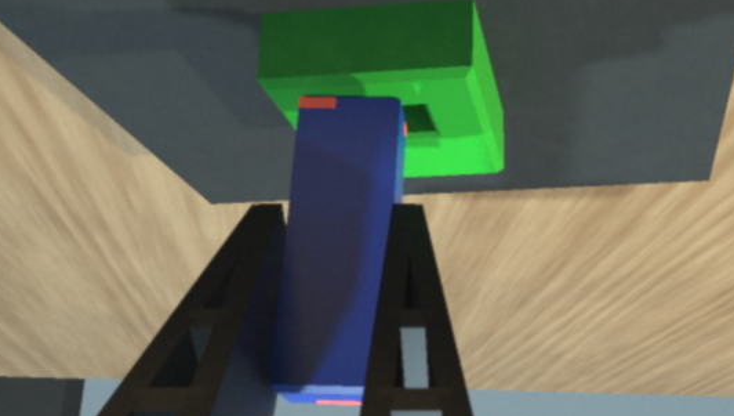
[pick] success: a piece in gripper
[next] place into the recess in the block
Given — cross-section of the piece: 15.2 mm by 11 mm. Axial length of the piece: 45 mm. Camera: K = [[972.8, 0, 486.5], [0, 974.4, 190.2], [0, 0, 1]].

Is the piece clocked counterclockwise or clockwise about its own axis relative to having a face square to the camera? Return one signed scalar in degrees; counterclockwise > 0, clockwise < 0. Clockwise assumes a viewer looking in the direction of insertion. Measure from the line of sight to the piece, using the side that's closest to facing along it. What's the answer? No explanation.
9
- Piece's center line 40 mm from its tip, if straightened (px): [342, 366]
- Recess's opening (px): [383, 123]
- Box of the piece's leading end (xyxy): [307, 94, 400, 121]
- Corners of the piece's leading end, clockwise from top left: [307, 94], [395, 96], [400, 121], [317, 119]
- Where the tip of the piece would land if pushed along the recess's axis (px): [356, 88]
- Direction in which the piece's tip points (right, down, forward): [0.03, -0.94, 0.35]
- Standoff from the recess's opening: 3.4 mm
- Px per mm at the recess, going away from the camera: 2.4

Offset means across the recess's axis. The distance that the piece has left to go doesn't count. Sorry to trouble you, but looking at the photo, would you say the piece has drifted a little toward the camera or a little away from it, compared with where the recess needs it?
toward

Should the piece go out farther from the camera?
Yes

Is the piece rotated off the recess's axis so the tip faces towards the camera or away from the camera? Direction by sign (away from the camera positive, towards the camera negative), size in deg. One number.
0
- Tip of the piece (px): [355, 108]

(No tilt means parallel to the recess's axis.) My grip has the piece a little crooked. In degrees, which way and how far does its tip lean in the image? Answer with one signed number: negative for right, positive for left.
-2°

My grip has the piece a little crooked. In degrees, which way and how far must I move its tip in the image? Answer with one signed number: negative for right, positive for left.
2°

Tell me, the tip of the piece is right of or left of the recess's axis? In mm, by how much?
Left, 4.6 mm

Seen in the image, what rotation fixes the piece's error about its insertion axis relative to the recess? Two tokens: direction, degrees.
anticlockwise 7

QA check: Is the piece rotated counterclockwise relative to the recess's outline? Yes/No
No
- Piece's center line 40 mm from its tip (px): [334, 366]
